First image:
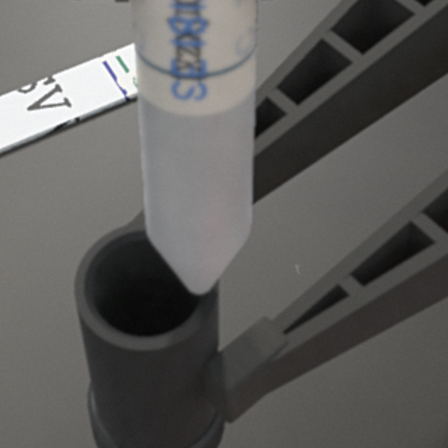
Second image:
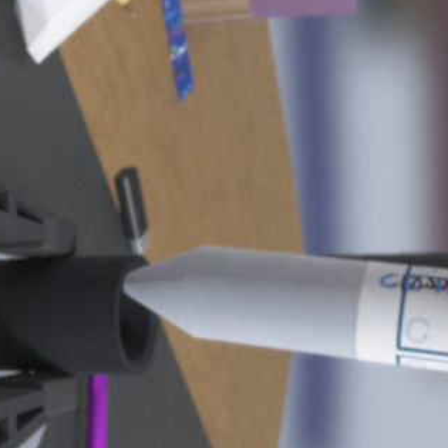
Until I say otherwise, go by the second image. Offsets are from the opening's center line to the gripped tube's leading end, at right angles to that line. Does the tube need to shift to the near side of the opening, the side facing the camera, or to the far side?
far

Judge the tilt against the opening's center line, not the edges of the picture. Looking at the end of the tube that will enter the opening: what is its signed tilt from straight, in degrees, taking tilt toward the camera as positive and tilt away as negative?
-6°

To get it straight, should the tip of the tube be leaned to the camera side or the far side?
Lean it 6° to the camera side.

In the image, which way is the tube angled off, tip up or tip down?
Tip up

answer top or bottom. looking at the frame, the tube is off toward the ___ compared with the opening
top
